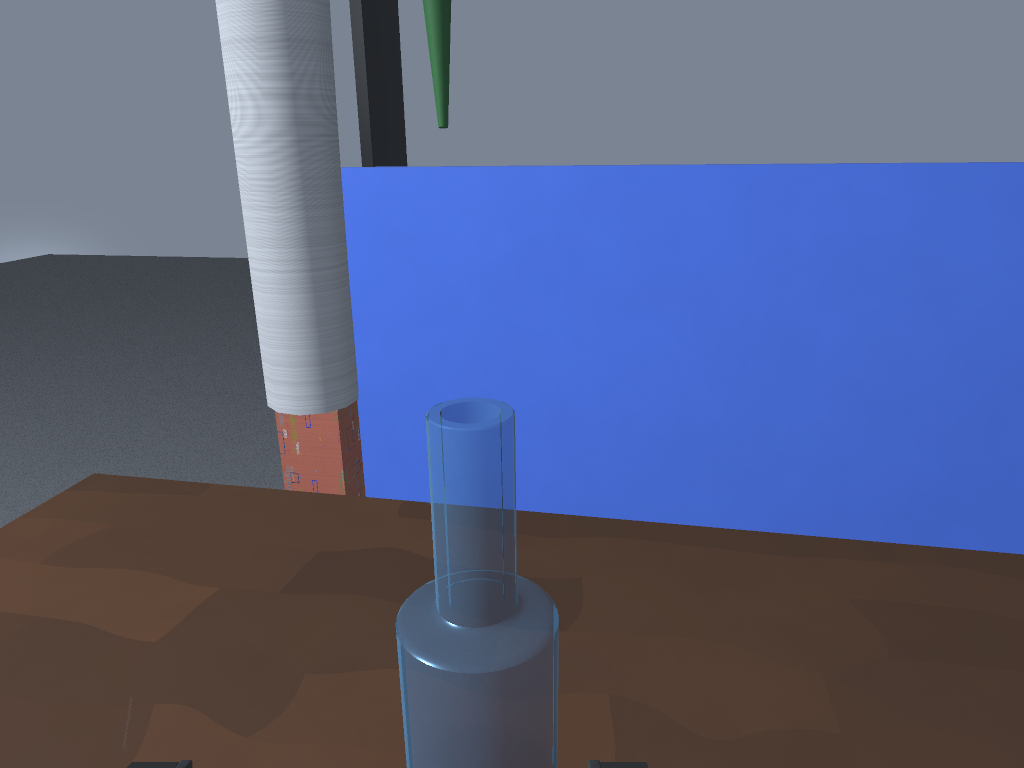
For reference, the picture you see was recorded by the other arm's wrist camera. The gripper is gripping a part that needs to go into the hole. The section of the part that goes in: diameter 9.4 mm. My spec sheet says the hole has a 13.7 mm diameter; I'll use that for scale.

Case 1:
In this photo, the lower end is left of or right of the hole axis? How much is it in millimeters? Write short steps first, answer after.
Lower end at (443, 127), hole at (470, 412)
Gap along the axis ≈ 59.9 mm
Pushed straight in, it lands at (455, 415)
Its miss has a component of 15.1 px left
Scale that way ≈ 4.52 px/mm
Offset = 15.1 / 4.52 = 3.3 mm
So: Left, 3.3 mm
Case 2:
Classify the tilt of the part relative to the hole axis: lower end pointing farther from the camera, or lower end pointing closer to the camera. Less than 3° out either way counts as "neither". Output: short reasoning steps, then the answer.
If it were straight, the part would be seen about 91° from end-on
It's seen about 102° from end-on
Its upper end leans 102 - 91 = 11° farther from the camera, so its lower end points closer to the camera
So: Closer
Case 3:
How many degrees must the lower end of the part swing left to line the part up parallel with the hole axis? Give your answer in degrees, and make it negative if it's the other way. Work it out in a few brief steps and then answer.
Lower end at (443, 127)
20 mm back along its center line: (437, 18)
If it were straight, that would be at (438, 12)
The difference has a component of 1.2 px left
At about 5.35 px/mm, that's 1.2 / 5.35 = 0.2 mm
Its upper end leans asin(0.2 / 20) = 1° that way, so its lower end points right
So: +1
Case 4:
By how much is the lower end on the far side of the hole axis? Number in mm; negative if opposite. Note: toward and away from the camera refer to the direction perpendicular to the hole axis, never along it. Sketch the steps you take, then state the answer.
Lower end at (443, 127), hole at (470, 412)
Gap along the axis ≈ 59.9 mm
Pushed straight in, it lands at (455, 415)
Its miss has a component of 2.6 px closer to the camera
Scale that way ≈ 1.62 px/mm
Offset = 2.6 / 1.62 = 1.6 mm
So: -1.6
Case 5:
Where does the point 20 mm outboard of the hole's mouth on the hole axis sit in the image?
(467, 324)
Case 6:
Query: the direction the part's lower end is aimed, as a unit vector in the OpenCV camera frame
[0.04, 0.99, 0.14]
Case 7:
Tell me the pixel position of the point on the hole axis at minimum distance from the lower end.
(460, 127)
